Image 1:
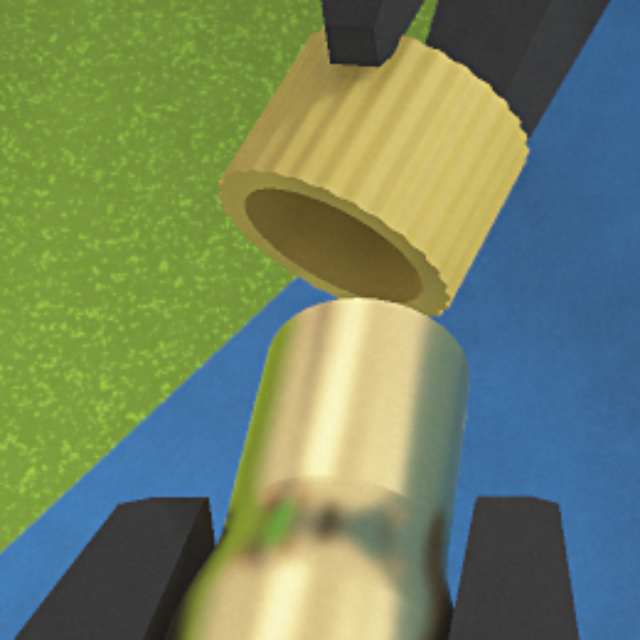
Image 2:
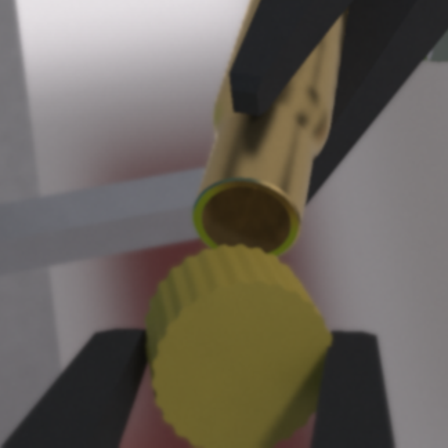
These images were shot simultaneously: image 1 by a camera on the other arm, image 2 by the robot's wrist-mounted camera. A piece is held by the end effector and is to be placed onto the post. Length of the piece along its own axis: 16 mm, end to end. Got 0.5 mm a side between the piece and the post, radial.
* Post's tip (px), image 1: (369, 370)
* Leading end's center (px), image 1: (332, 247)
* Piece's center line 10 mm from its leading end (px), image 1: (384, 158)
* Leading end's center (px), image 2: (228, 323)
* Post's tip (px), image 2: (246, 222)
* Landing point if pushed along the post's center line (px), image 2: (245, 249)
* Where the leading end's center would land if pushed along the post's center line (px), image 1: (303, 375)

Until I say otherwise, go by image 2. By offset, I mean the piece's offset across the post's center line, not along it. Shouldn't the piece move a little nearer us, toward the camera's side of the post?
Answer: Yes

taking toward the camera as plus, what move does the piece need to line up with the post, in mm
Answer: +5.5 mm

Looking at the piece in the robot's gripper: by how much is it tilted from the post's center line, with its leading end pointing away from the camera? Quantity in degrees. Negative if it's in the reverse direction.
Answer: 28

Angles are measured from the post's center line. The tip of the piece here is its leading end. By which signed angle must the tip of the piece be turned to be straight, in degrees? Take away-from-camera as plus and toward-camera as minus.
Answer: -28°

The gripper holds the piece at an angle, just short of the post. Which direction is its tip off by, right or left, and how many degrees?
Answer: Left, 12 degrees

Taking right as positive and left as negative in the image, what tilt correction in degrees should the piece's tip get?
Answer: 12°
